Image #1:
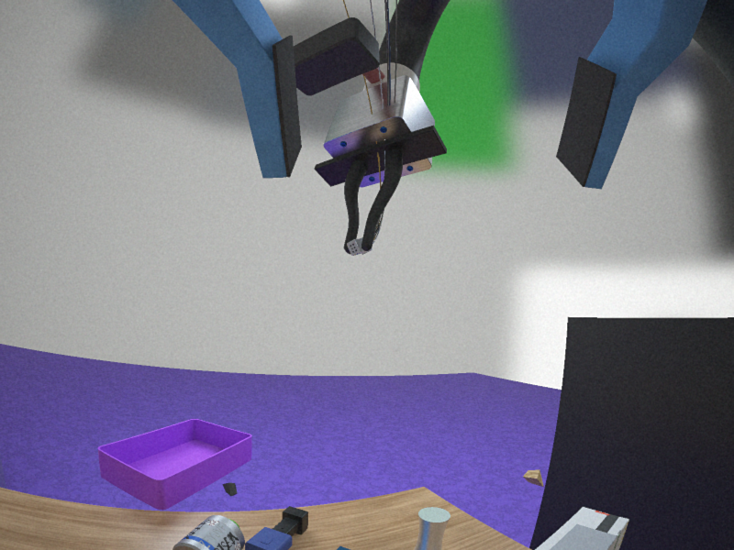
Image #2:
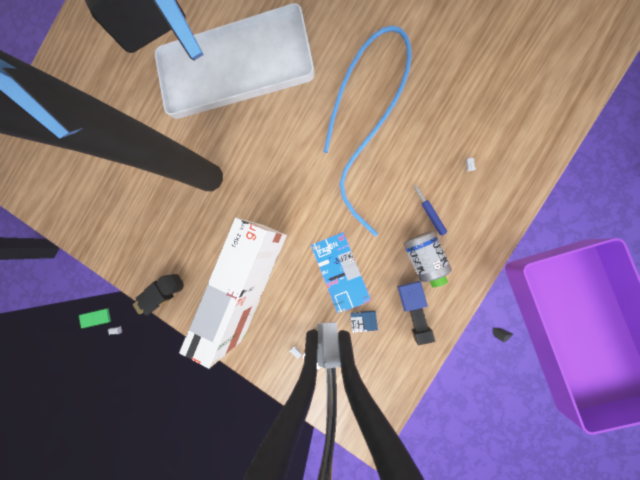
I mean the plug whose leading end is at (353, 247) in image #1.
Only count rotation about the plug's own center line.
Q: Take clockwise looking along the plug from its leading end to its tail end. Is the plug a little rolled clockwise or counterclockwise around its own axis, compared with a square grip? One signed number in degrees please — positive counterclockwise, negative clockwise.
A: +15
